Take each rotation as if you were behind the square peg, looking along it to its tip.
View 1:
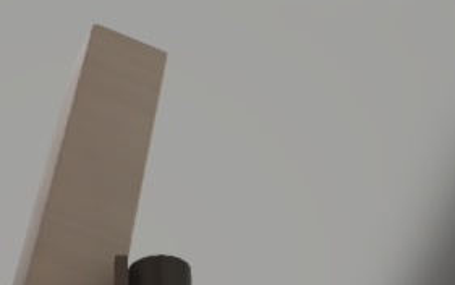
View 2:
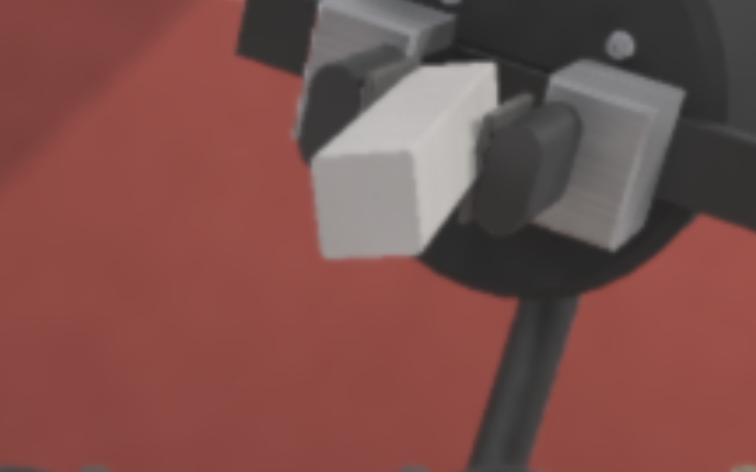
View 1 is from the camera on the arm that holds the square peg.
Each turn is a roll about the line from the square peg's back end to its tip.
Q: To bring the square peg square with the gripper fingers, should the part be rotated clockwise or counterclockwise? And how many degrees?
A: counterclockwise, 20 degrees
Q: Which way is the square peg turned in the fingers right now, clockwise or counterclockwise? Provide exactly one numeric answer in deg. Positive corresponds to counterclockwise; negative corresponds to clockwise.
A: -20
